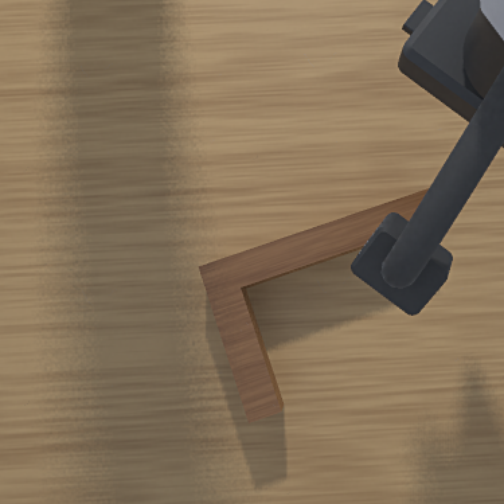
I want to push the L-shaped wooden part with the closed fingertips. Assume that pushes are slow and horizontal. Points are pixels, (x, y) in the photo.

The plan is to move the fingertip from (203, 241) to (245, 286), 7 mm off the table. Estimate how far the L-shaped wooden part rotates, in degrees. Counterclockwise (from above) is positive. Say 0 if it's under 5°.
18
